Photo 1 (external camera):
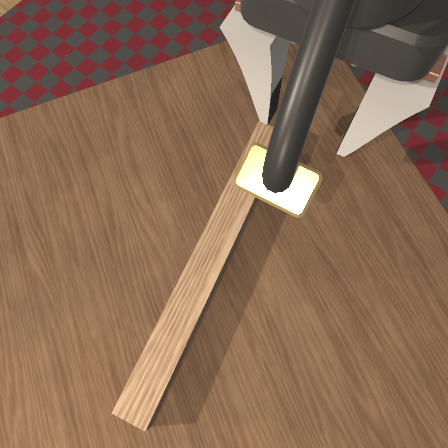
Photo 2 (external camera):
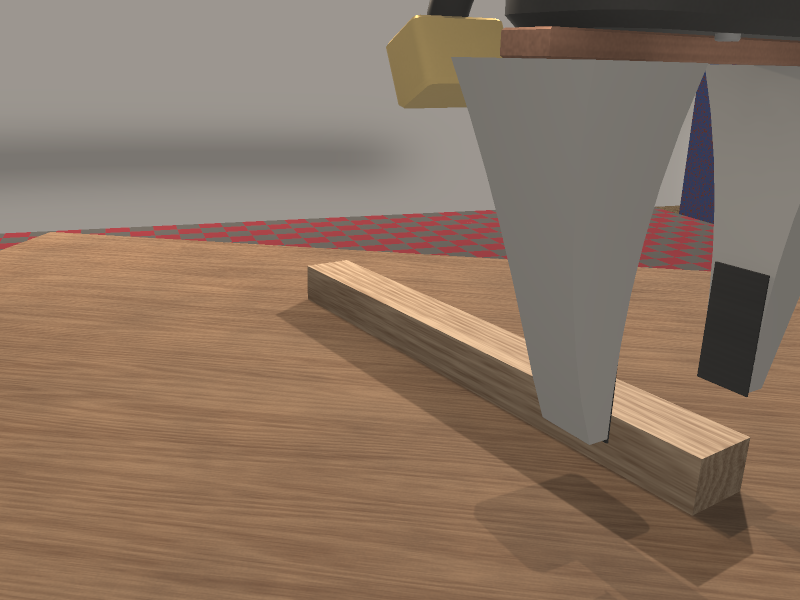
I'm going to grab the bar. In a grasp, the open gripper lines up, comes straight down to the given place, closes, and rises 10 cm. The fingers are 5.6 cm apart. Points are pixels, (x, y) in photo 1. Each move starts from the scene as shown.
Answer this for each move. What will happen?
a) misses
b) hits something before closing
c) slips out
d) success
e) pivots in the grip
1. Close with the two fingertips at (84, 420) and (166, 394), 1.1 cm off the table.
b
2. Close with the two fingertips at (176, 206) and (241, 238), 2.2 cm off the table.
a
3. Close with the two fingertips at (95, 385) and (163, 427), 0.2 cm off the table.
d
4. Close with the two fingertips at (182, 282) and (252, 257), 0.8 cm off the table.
b
